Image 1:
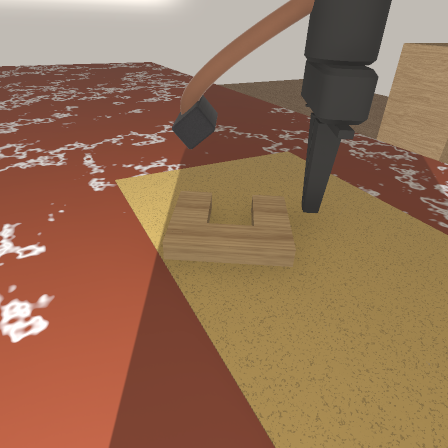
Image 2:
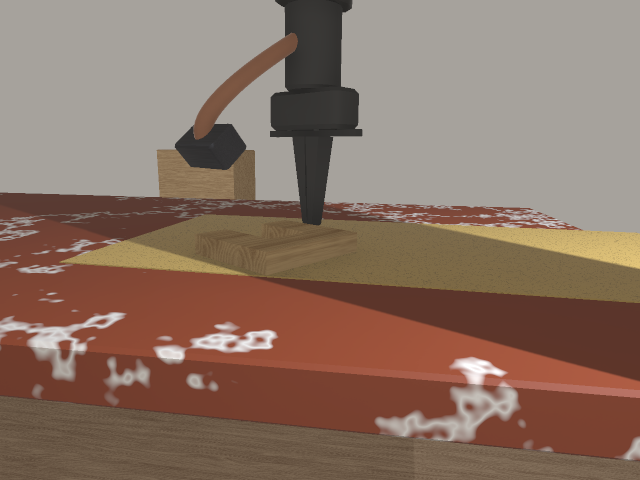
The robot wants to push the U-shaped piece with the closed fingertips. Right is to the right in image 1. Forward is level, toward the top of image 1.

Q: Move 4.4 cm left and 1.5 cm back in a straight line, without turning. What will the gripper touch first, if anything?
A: The U-shaped piece
